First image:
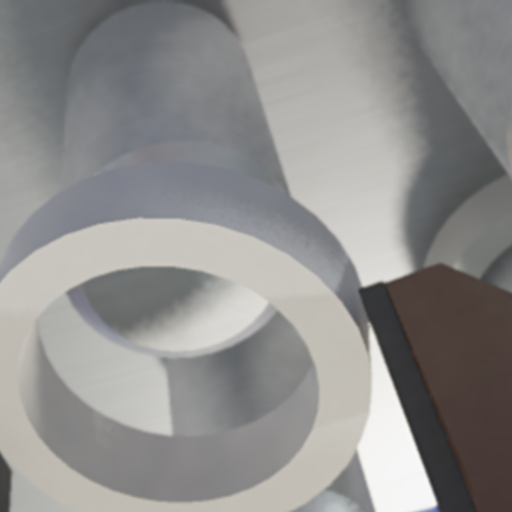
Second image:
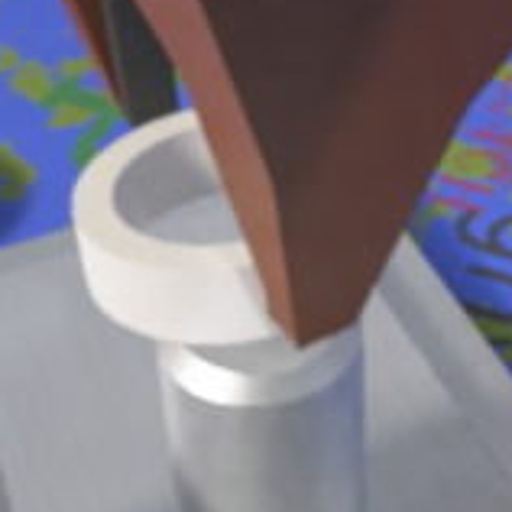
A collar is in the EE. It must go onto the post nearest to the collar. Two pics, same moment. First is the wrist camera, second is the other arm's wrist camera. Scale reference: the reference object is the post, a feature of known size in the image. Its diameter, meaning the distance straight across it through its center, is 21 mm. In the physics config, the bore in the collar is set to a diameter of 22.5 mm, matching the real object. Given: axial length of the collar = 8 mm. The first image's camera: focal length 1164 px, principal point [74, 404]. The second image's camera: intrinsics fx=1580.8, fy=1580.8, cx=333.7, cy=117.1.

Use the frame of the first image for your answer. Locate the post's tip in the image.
[180, 266]
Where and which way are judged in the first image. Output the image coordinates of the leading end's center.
[176, 329]
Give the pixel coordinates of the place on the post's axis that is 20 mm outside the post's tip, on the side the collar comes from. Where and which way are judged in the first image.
[197, 403]
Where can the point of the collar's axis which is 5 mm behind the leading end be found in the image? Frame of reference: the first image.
[169, 366]
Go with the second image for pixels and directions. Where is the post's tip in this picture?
[258, 312]
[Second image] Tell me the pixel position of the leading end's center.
[240, 250]
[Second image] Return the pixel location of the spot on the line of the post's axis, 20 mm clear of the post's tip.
[247, 158]
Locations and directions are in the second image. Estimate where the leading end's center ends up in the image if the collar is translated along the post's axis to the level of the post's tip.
[245, 308]
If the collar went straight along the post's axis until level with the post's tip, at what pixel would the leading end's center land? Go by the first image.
[170, 280]
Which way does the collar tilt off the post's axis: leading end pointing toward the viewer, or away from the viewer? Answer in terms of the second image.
toward
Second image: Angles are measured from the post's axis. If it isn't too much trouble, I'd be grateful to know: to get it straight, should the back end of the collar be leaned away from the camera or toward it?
Toward
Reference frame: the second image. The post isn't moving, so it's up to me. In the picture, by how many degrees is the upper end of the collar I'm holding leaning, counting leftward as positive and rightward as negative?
4°
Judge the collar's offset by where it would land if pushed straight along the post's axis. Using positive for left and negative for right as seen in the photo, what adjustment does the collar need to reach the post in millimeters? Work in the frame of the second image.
-1.3 mm
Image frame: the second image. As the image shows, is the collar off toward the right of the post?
No
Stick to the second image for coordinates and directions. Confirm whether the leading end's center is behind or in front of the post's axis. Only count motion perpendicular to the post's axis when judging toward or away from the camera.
behind
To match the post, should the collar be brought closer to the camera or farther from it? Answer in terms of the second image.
Closer
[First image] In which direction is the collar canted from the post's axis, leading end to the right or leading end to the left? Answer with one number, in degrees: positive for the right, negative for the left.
9
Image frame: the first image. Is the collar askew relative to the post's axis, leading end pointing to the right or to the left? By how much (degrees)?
9° right
